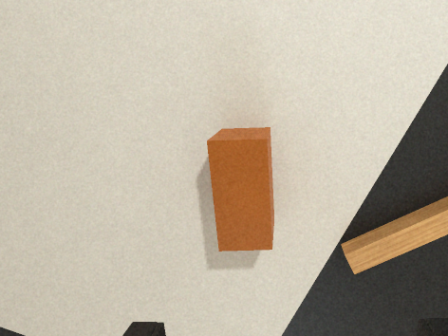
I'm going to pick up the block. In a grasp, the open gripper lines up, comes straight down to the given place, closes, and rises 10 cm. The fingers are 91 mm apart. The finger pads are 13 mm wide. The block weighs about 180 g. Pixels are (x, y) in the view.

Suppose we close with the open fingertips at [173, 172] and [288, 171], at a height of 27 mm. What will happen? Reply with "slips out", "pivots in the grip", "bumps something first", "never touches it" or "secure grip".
secure grip
